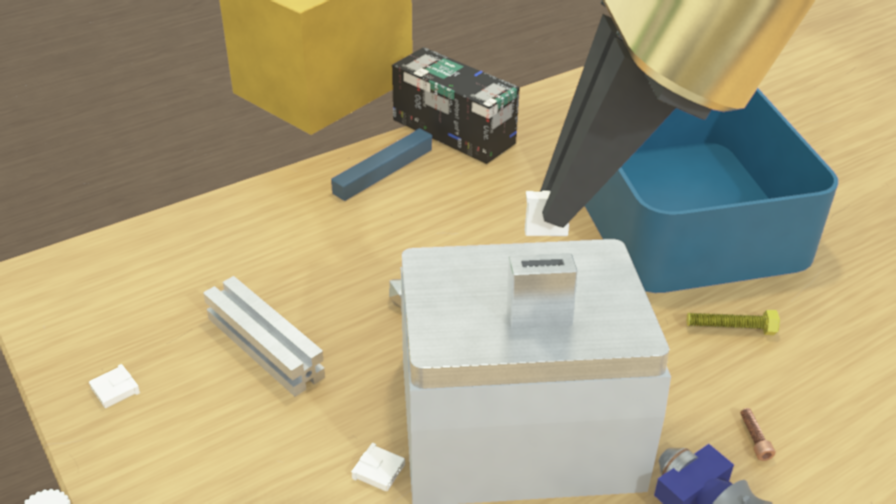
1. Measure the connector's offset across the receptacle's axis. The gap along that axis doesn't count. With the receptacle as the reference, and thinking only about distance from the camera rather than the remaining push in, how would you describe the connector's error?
Further from the camera than the target

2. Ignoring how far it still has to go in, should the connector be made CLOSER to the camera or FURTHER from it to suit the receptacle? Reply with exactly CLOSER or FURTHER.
CLOSER
